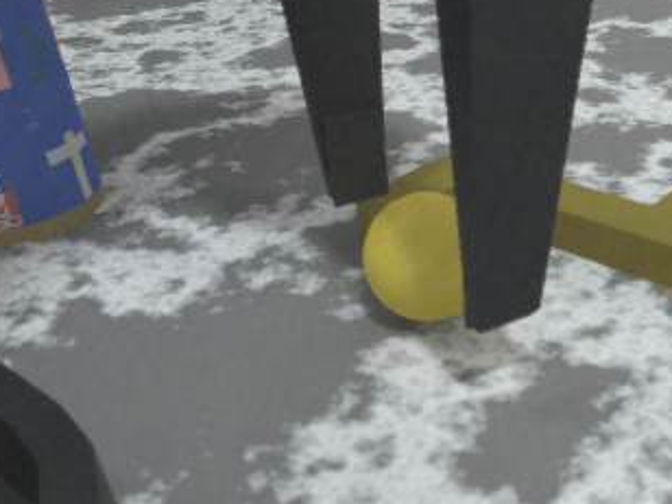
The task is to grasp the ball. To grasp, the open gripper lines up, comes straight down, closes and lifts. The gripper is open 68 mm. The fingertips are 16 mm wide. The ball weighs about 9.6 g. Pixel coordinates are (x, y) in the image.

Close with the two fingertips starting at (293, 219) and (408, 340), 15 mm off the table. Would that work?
No.
